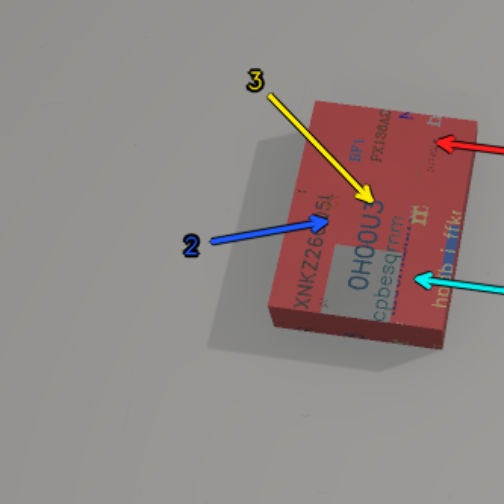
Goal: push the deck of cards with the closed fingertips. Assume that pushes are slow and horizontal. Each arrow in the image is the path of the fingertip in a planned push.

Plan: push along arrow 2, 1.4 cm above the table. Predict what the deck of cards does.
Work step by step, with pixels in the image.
The push goes from (212, 241) to (325, 221).
In the image, it goes mostly right.
The center of mass is at (377, 222). Projected to the push's height, it's at (376, 216).
The push's line passes through the center of mass.
Pushing right, through the center of mass, slides it with almost no turn.
Answer: It slides along with almost no turn.
